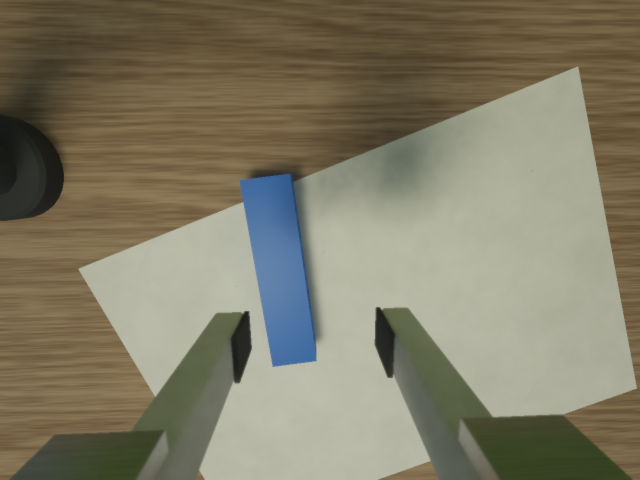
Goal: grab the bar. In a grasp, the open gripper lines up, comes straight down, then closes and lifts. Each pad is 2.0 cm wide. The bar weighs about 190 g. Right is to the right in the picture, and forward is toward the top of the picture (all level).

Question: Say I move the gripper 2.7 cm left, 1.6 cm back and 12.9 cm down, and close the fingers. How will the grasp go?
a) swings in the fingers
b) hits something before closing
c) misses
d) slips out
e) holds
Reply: e

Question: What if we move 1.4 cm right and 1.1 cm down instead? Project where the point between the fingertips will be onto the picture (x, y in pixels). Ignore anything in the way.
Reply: (339, 316)

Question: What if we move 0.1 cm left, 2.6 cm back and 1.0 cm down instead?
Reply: (312, 364)

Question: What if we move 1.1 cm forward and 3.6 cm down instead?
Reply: (312, 281)

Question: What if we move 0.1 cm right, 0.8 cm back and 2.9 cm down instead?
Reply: (314, 316)
